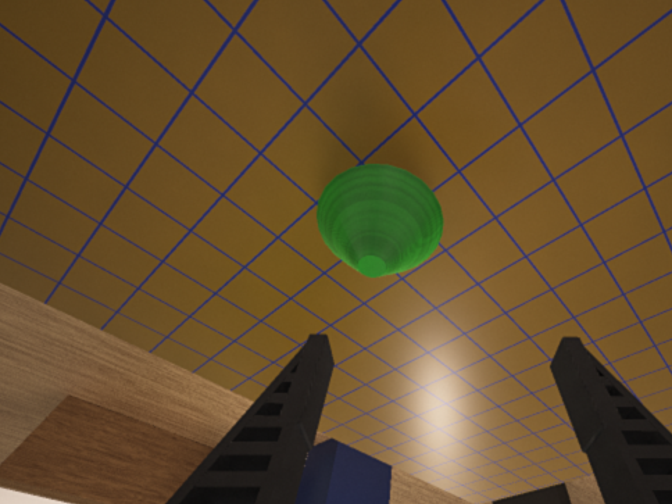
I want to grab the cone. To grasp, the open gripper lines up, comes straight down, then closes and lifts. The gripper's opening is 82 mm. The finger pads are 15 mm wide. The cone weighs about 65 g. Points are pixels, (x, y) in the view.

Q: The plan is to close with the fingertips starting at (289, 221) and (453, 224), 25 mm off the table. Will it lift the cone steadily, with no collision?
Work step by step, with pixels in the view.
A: Way in: clear.
The fingers overlap it by 12 mm from their tips.
They meet a corner or a slope.
That's too steep for friction to hold.
Answer: No
